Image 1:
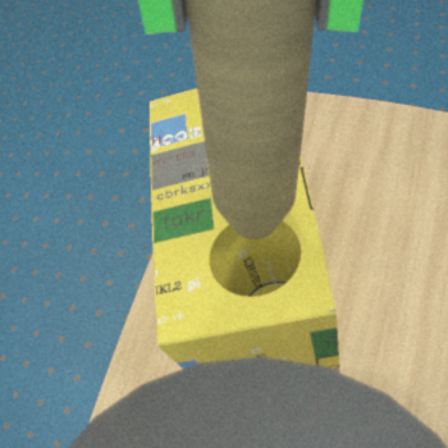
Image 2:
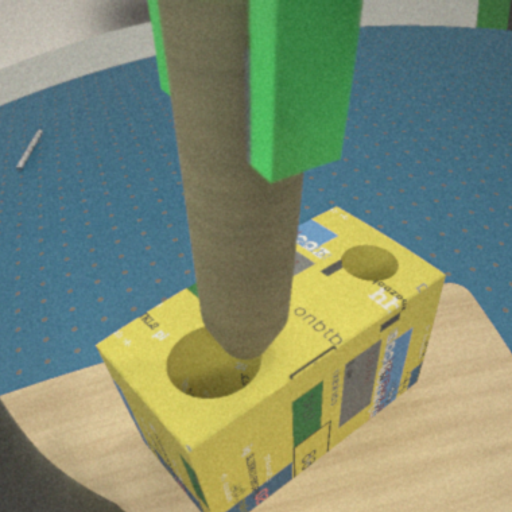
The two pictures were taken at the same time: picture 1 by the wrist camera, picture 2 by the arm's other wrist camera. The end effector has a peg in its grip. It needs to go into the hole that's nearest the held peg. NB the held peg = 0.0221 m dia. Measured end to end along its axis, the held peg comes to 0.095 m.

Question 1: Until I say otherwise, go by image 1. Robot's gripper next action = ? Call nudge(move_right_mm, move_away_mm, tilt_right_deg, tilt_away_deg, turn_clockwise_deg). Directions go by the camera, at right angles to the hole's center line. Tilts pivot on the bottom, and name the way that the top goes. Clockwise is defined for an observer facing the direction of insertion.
nudge(-3.2, -9.6, -10, 3, 0)
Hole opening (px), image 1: (254, 254)
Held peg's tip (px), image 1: (254, 219)
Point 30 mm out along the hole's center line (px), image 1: (230, 191)
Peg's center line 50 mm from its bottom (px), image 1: (252, 88)
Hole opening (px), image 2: (213, 359)
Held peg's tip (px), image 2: (245, 338)
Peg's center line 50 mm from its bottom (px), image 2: (243, 200)
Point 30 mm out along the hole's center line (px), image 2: (194, 277)
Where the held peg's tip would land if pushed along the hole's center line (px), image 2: (246, 344)
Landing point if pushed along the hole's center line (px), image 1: (255, 223)
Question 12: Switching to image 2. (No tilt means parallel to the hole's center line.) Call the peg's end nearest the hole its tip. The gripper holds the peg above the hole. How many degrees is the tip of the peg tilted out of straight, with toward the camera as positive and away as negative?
-10°
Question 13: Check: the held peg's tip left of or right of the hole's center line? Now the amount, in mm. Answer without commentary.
Right, 9.5 mm
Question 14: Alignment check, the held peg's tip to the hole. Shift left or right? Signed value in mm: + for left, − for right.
9.5
